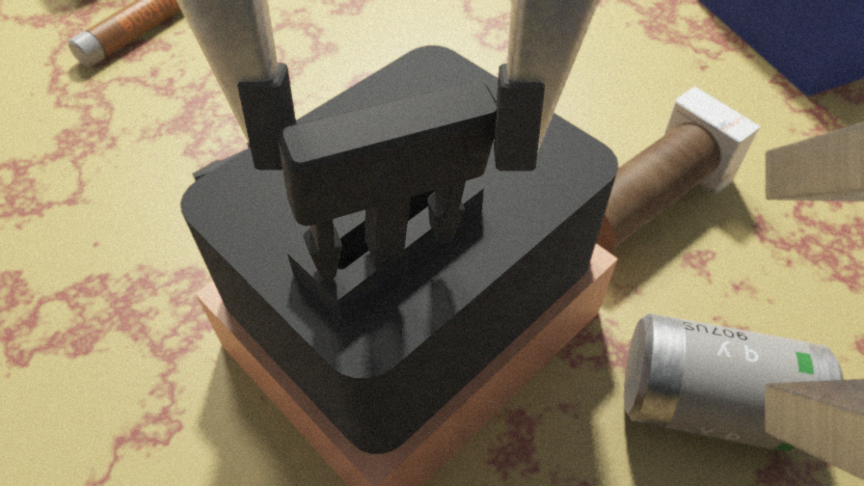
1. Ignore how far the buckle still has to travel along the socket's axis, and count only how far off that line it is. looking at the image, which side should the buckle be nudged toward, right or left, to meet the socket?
right
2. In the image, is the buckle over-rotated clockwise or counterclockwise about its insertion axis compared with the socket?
clockwise
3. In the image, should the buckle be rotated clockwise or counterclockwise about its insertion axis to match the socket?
counterclockwise
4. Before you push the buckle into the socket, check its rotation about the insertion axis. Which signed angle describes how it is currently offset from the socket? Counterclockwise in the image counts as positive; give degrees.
-22°
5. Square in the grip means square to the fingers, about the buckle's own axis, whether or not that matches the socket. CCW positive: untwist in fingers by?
-23°
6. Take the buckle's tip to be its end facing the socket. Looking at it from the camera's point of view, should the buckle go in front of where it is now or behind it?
behind
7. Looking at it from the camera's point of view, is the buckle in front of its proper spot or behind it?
front
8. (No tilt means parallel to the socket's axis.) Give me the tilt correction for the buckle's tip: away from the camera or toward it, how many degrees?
Toward the camera, 8°
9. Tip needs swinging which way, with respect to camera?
Toward the camera.
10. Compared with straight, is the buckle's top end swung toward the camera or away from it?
The top end is swung toward the camera.
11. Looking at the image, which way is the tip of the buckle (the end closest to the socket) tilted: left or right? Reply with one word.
left
